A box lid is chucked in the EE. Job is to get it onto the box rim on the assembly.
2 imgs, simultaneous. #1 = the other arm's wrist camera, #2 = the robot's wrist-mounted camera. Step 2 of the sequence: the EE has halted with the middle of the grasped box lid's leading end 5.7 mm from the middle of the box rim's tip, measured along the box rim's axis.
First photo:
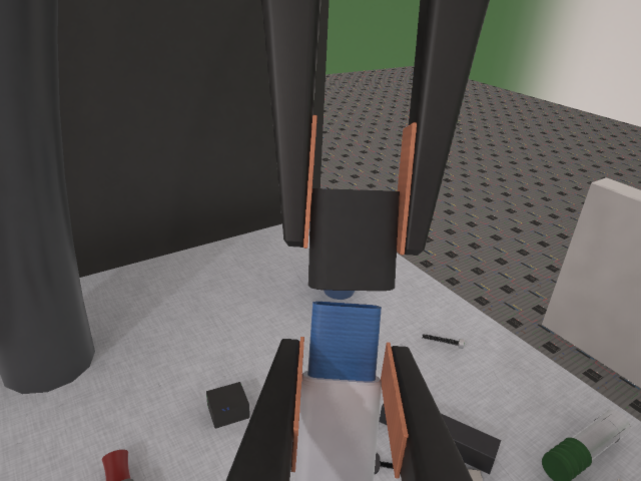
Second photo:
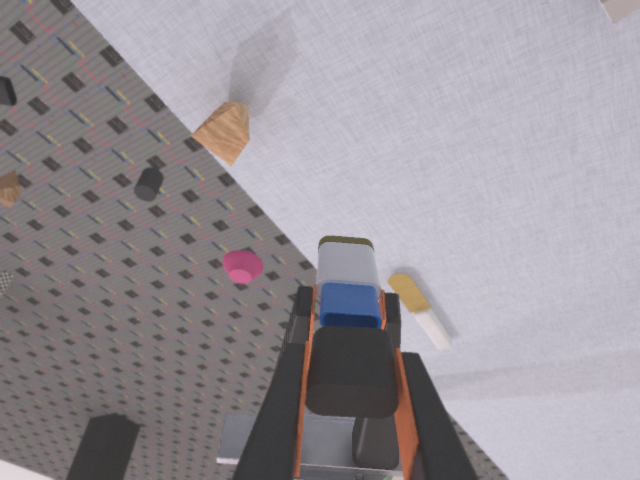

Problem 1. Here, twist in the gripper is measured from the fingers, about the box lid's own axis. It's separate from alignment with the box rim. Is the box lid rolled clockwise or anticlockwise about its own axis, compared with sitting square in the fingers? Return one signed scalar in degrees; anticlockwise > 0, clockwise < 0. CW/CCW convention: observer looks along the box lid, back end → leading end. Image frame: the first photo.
4
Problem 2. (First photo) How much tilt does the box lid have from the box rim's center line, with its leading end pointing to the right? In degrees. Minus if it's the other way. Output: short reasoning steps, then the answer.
Leading end at [351, 287]
20 mm back along its center line: [354, 216]
If it were straight, that would be at [356, 216]
The difference has a component of 2.7 px to the left
At about 3.6 px/mm, that's 2.7 / 3.6 = 0.8 mm
Its back end leans asin(0.8 / 20) = 2° that way, so its leading end points to the right
So: 2
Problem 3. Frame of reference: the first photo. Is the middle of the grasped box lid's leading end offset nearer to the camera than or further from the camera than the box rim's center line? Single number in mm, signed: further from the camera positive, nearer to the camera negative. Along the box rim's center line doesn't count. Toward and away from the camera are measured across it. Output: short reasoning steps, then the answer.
The first photo: leading end at [351, 287], box rim at [347, 304]
The second photo: leading end at [352, 340], box rim at [350, 322]
Let g be the gap along the axis, d the offset away from the first photo's camera, and s the offset to the right in the first photo
s ≈ 0.9 mm
In the first photo it looks 5.0 mm out along the axis: 0.98 g + 0.18 d = 5.0
In the second photo it looks 5.8 mm out along the axis: 0.51 g - 0.84 d + 0.21 s = 5.8
Solving: g = 5.7 mm, d = -3.2 mm
So: -3.2
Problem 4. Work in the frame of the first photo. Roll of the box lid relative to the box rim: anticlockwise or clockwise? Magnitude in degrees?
anticlockwise, 4°
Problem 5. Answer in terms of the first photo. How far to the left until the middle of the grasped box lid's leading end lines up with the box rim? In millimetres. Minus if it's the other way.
0.9
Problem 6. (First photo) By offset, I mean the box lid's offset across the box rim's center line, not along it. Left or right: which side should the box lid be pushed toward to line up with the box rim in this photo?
left
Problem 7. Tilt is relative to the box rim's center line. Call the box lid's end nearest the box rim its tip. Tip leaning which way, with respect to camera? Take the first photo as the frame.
Away from the camera.
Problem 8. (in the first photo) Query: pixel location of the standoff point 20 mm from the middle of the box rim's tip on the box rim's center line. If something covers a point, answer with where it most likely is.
[352, 236]
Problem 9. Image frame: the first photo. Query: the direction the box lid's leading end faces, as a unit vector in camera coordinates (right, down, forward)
[-0.03, 0.99, 0.11]
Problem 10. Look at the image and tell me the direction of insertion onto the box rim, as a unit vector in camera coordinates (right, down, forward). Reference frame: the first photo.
[-0.07, 0.99, 0.07]
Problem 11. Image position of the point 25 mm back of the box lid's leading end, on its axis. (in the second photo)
[351, 395]
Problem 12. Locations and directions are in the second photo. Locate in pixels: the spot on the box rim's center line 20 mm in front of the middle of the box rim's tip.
[353, 358]
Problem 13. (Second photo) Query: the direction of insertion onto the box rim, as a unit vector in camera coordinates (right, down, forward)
[0.02, -0.37, 0.93]
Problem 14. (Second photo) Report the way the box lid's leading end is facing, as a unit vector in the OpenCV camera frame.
[0.07, -0.40, 0.91]
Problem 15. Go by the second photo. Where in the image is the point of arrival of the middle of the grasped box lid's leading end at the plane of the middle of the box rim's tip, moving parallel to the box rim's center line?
[351, 331]
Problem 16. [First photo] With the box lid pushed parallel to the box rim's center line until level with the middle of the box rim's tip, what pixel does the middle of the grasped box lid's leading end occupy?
[349, 307]
